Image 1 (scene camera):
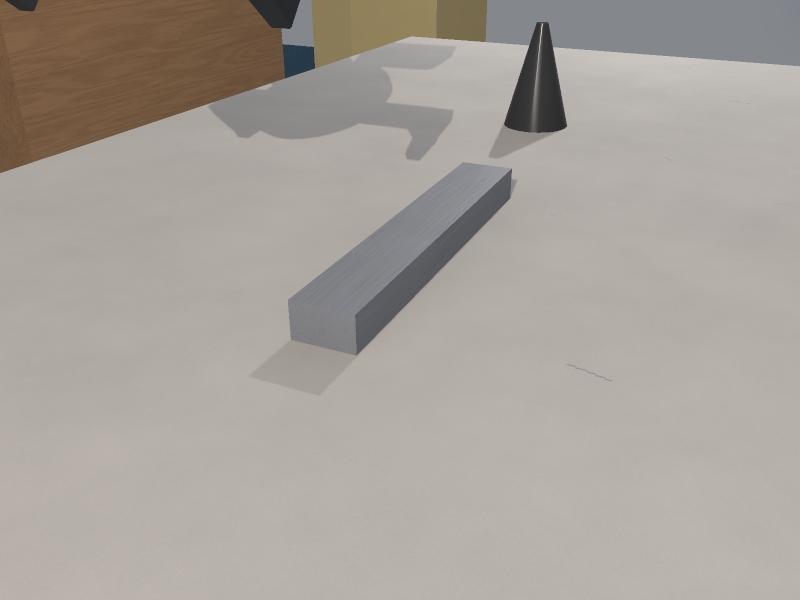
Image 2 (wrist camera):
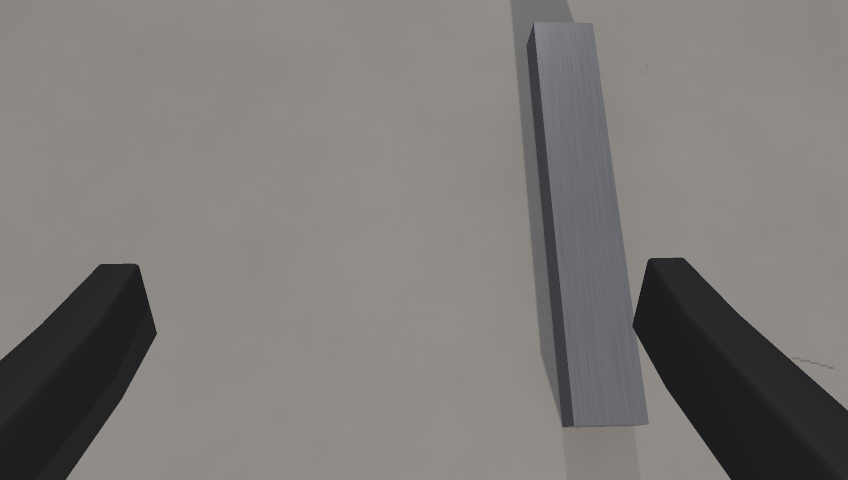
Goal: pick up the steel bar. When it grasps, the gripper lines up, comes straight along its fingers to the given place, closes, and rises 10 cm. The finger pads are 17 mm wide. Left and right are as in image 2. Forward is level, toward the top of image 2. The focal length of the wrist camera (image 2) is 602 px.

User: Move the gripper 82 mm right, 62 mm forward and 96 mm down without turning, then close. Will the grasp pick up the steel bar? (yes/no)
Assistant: yes

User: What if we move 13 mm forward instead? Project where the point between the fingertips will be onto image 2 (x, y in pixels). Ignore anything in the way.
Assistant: (399, 234)

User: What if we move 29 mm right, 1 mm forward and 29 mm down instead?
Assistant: (515, 322)

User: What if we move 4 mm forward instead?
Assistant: (398, 278)

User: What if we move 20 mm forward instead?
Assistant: (399, 202)
